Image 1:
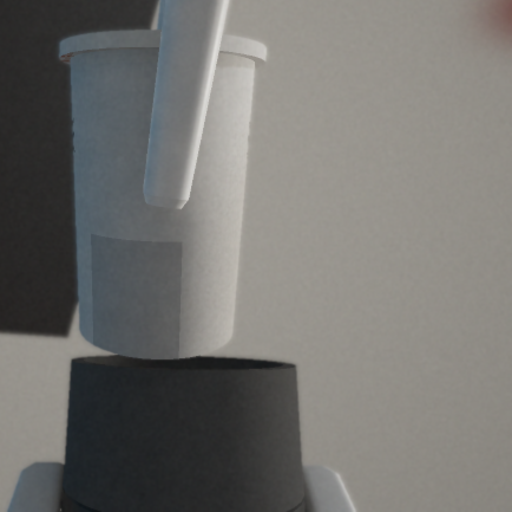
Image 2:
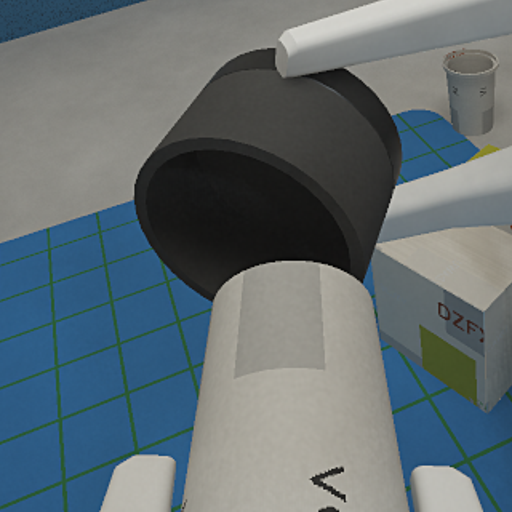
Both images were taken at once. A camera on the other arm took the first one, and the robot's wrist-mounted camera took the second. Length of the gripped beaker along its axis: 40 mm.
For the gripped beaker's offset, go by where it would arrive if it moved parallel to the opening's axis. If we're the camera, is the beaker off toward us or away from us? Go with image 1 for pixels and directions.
toward us

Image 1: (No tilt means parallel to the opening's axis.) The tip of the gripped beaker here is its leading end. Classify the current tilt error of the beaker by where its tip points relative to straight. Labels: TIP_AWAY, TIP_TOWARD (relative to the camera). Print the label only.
TIP_AWAY

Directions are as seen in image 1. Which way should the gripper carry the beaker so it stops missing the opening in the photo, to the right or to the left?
It should carry it to the right.

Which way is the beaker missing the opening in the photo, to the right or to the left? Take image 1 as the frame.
It's missing it to the left.

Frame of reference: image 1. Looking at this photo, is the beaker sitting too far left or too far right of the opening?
It's sitting too far left.
